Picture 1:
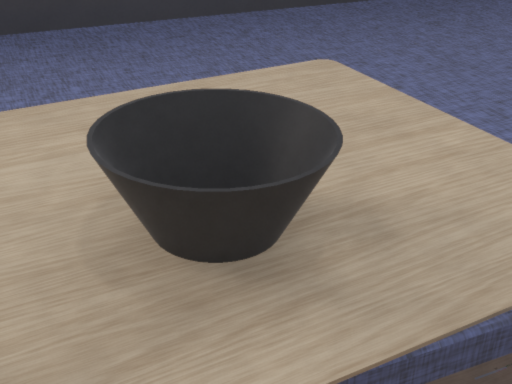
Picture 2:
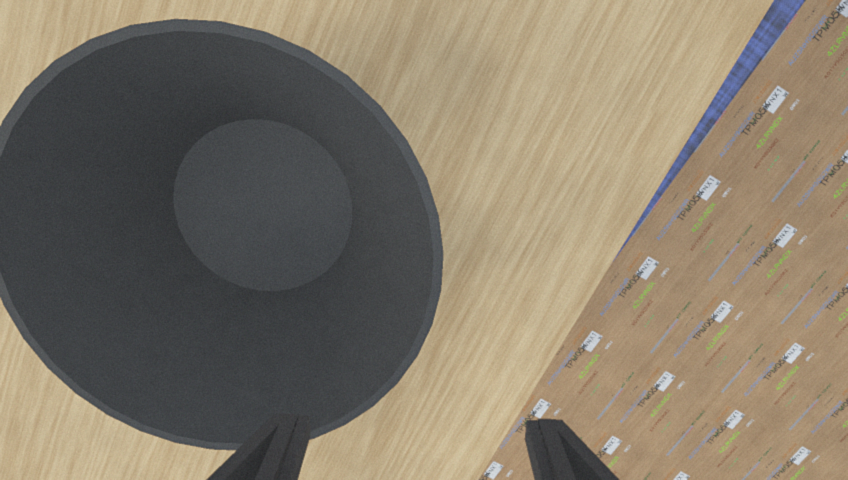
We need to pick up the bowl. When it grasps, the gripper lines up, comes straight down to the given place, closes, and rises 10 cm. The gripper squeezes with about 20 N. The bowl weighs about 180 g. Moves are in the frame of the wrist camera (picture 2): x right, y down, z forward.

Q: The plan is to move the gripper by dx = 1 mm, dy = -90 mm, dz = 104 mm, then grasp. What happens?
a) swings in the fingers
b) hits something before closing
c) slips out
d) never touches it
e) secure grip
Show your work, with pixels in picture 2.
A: Open fingertips: (369, 71) and (476, 73)
Their height above the table: 47 mm
Way in: a finger hits the bowl at (353, 81).
Answer: b
